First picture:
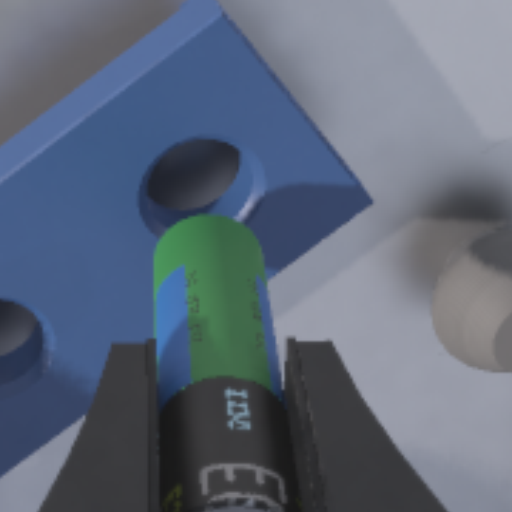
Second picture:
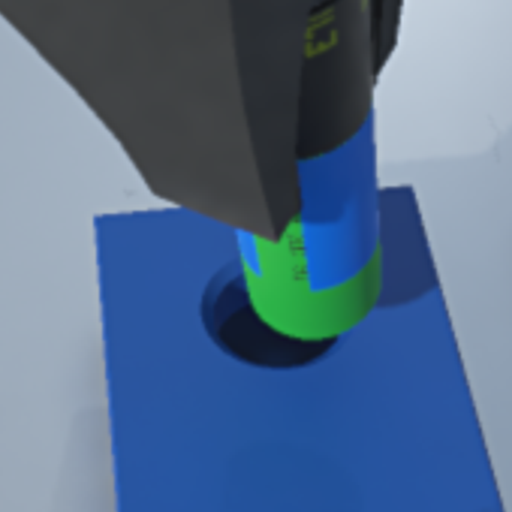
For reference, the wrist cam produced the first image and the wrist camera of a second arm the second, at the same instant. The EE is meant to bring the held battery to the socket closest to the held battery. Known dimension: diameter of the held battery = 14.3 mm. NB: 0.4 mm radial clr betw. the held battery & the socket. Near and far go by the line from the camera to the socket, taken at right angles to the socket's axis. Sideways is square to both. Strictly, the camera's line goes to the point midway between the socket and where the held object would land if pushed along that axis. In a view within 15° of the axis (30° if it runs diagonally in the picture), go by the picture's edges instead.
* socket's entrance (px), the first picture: (202, 192)
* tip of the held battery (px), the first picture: (207, 259)
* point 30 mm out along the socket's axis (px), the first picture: (264, 328)
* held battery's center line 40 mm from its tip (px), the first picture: (227, 481)
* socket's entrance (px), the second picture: (278, 307)
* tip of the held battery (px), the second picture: (314, 282)
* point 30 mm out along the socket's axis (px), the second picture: (284, 113)
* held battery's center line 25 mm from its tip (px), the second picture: (297, 144)
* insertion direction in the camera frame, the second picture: [0.04, 0.63, 0.77]
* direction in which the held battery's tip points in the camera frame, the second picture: [0.14, 0.50, 0.86]
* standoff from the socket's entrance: 8.5 mm
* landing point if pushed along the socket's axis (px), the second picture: (311, 331)
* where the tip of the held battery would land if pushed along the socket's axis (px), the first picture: (192, 224)

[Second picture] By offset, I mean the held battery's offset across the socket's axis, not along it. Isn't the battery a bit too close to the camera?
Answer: Yes

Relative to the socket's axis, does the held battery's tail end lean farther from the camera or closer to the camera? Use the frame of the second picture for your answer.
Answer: closer

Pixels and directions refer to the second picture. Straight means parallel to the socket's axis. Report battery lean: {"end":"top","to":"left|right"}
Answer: {"end":"top","to":"left"}

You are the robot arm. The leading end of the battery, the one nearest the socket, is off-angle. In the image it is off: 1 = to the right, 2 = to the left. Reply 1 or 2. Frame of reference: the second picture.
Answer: 1
